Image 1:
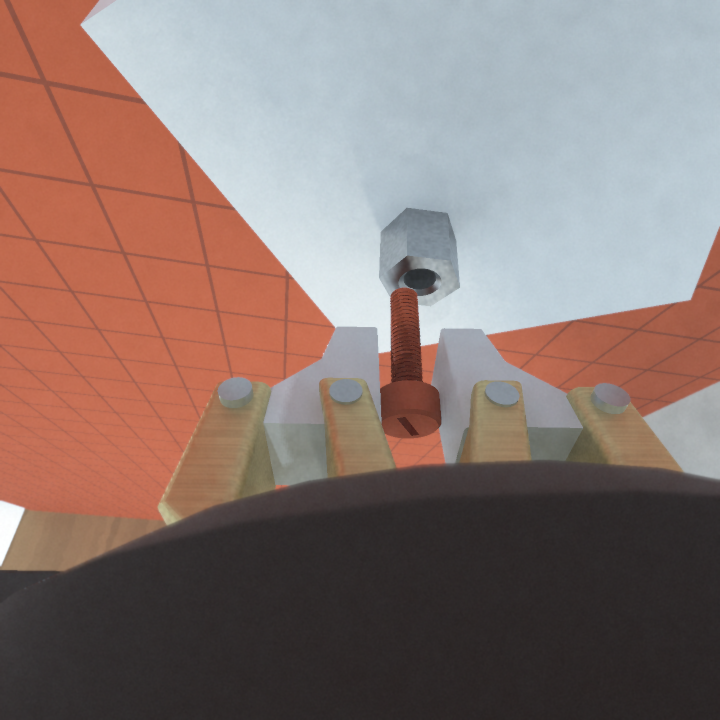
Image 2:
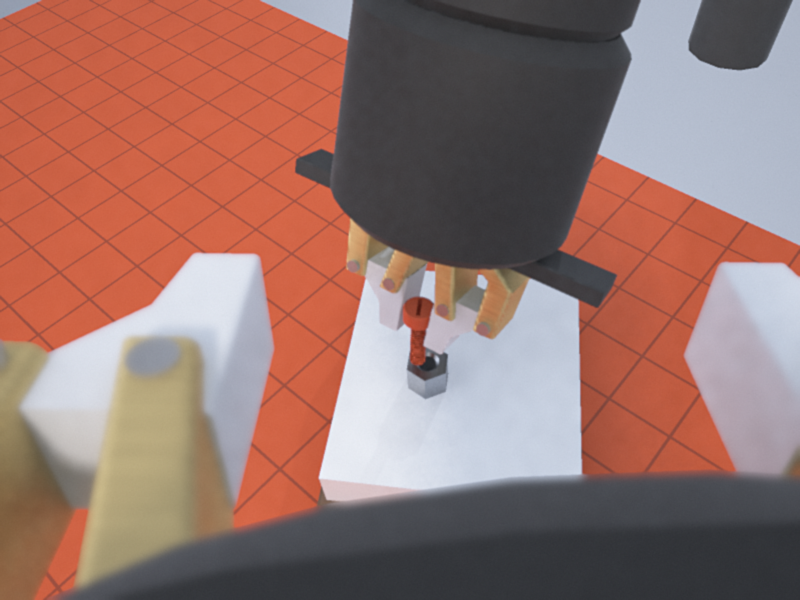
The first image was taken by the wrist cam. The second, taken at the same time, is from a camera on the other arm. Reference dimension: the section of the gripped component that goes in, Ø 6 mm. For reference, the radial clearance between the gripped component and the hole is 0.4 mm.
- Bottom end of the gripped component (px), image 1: (403, 296)
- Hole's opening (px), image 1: (419, 282)
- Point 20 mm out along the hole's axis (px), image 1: (421, 366)
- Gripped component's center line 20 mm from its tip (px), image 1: (406, 376)
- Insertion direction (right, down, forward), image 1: [0.05, -0.87, 0.49]
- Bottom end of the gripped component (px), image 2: (417, 359)
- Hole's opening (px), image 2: (427, 362)
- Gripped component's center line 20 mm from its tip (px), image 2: (418, 325)
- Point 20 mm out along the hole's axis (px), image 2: (426, 331)
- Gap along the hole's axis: 2.1 mm
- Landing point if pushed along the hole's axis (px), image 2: (417, 362)
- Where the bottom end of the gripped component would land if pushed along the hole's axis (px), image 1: (403, 288)

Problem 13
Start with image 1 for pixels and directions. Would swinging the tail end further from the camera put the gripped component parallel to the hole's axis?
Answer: Yes

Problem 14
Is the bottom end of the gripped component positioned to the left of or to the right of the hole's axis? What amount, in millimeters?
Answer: 3.4 mm left

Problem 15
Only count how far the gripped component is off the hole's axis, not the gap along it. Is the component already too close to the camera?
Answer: No

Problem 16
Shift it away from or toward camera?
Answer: Toward

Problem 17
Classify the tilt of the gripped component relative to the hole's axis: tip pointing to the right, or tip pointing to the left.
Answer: Left

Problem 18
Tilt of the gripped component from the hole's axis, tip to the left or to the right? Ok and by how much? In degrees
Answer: 2° left

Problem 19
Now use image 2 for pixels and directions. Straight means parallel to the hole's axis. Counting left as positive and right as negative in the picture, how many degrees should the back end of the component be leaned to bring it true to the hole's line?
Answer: 3°

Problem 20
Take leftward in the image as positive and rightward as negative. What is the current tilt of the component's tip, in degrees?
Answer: 3°
